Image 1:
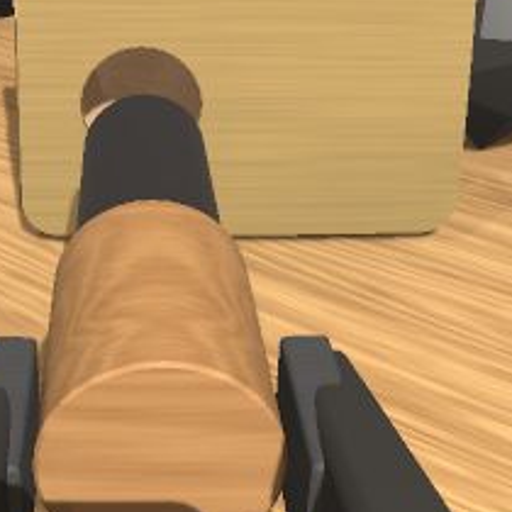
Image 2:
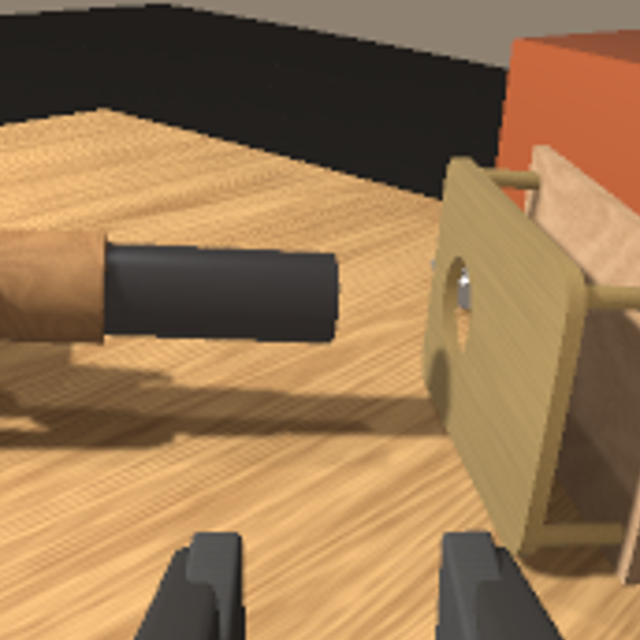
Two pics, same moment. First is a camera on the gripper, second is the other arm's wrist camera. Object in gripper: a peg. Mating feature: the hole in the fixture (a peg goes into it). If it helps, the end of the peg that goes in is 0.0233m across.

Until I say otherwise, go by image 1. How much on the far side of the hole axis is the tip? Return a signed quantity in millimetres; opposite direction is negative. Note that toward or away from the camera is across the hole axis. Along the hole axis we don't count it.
-1.3

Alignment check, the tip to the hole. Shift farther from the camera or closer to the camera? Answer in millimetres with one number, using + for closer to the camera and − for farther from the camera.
-1.3

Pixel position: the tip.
(144,152)

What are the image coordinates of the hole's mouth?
(141,105)

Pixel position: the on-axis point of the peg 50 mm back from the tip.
(150,266)

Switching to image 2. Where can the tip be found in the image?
(331,298)

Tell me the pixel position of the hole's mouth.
(456,308)

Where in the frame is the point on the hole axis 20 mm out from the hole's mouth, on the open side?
(381,305)

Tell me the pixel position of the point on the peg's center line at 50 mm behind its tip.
(134,290)

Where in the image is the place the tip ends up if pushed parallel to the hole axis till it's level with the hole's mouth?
(456,303)

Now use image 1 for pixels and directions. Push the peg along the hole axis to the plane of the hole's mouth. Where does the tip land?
(141,99)
